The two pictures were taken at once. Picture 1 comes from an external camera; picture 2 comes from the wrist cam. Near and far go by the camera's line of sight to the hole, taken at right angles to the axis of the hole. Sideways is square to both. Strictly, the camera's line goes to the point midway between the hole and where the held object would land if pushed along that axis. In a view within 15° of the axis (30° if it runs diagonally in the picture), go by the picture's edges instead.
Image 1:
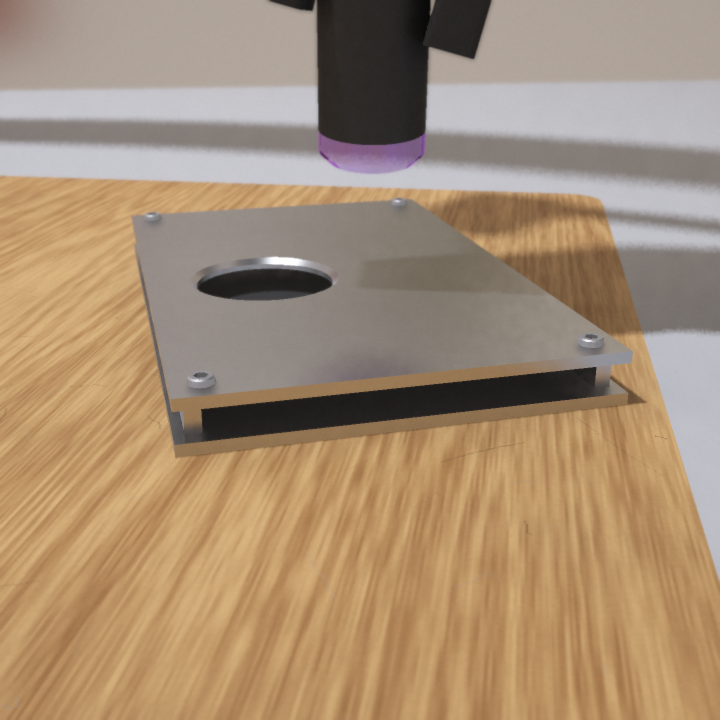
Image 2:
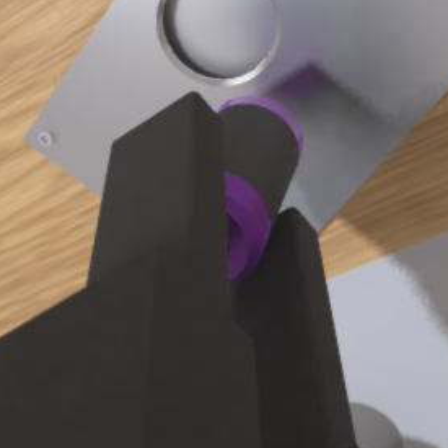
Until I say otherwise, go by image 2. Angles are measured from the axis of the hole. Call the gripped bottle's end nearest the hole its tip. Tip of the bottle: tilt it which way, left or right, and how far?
3.0° to the left

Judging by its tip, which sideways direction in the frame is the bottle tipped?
Right

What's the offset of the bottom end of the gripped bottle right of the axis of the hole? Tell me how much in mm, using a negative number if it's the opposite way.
+21.0

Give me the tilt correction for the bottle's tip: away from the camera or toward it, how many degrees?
Away from the camera, 7.8°

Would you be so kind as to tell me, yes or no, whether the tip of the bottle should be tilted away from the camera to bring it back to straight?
Yes

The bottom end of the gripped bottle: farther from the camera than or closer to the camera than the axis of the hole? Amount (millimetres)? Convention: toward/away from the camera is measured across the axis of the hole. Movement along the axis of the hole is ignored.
11.0 mm farther

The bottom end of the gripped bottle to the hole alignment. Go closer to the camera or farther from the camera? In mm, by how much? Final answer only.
11.0 mm closer
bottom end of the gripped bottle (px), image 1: (371, 159)
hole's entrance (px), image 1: (264, 277)
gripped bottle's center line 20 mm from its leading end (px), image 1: (372, 63)
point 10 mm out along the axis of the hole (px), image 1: (263, 233)
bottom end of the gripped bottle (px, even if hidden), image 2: (257, 135)
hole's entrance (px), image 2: (217, 25)
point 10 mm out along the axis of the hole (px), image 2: (210, 35)
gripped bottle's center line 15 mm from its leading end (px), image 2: (241, 166)
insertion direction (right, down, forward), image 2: [0.19, -0.35, 0.92]
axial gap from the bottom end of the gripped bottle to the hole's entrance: 26.4 mm
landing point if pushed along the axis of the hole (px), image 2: (270, 98)
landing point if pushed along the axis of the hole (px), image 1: (371, 279)

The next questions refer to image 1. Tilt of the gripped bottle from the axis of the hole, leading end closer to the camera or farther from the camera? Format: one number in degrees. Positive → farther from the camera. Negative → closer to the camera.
+8.3

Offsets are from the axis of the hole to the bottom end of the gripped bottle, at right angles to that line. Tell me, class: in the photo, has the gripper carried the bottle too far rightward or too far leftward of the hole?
It has carried it too far rightward.

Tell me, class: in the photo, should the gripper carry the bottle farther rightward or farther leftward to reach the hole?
It should carry it farther leftward.
